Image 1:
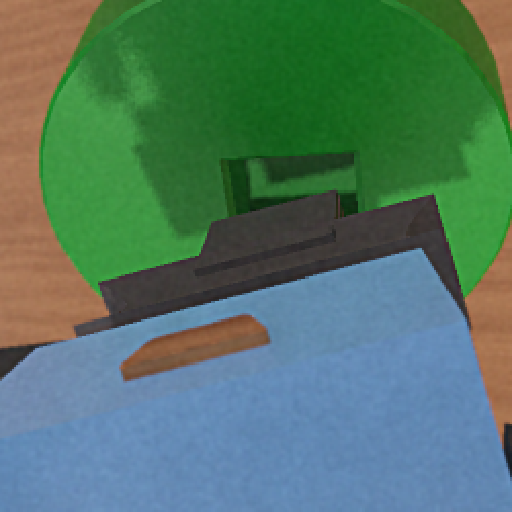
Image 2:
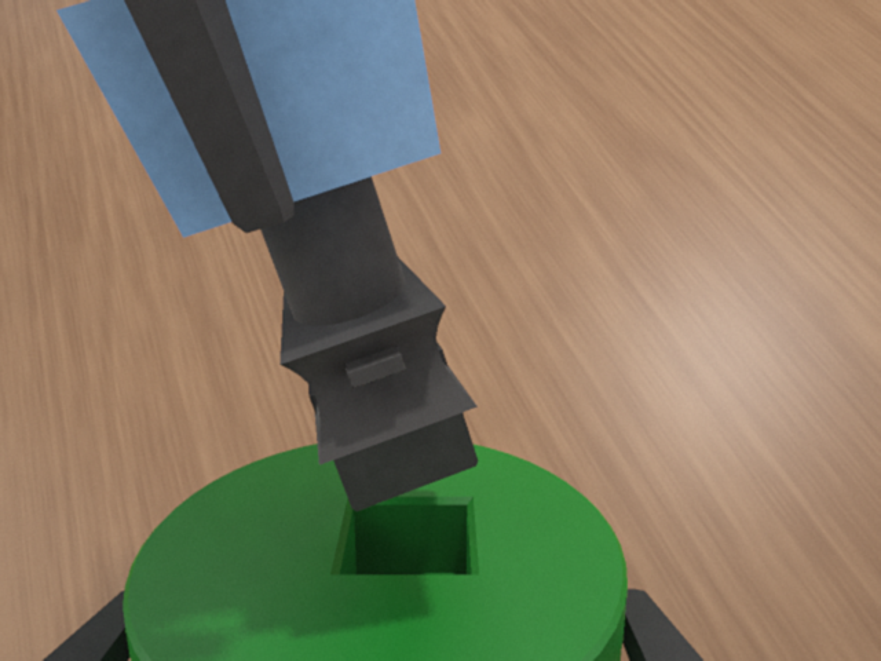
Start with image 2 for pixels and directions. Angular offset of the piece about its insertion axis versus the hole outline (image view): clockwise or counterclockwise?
counterclockwise

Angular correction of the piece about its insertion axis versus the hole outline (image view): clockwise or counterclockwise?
clockwise

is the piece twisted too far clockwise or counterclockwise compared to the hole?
counterclockwise

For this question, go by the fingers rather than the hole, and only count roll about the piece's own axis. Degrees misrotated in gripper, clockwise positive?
-17°

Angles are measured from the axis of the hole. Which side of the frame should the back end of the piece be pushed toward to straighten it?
Right

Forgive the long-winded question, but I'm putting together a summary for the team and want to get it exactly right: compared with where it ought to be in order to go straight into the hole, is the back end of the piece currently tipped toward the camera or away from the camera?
Away
